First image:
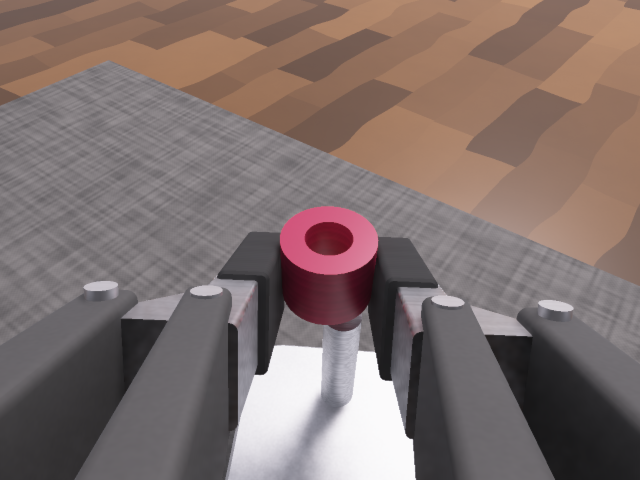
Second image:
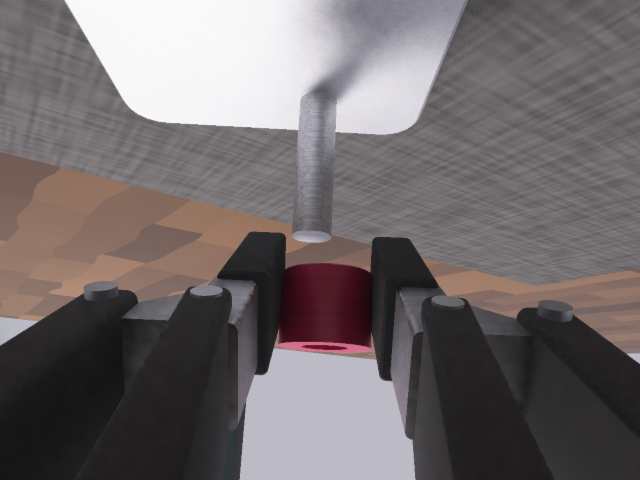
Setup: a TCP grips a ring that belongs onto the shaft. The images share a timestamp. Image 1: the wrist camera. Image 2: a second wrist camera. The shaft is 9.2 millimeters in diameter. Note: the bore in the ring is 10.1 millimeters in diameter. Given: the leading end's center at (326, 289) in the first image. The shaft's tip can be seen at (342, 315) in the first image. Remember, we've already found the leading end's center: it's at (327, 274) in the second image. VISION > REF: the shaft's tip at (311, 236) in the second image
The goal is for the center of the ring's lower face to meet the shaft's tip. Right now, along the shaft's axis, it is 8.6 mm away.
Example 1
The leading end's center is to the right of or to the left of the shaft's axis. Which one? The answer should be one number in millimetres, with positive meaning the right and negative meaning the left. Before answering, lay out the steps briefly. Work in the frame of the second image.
Leading end at (327, 274), shaft at (311, 236)
Gap along the axis ≈ 8.6 mm
Pushed straight on, it lands at (329, 238)
Its miss has a component of 17.6 px to the right
Scale that way ≈ 4.33 px/mm
Offset = 17.6 / 4.33 = 4.1 mm
So: 4.1
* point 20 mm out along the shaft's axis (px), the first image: (347, 257)
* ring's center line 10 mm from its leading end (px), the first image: (328, 259)
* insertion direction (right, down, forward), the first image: [-0.02, 0.72, 0.69]
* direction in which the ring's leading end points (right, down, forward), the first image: [-0.02, 0.72, 0.69]
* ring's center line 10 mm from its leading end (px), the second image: (325, 318)
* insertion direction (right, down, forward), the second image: [0.04, -0.95, 0.30]
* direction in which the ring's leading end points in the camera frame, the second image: [0.04, -0.95, 0.30]
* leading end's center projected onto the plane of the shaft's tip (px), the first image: (325, 313)
